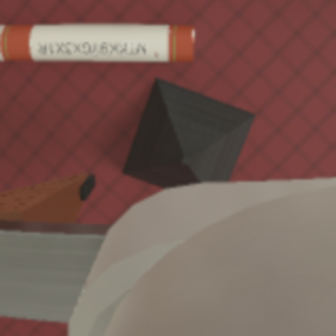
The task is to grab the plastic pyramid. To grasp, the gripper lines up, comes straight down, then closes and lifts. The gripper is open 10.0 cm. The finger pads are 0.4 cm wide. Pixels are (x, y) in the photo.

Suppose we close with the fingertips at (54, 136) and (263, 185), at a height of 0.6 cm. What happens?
It slips out of the fingers as they lift.
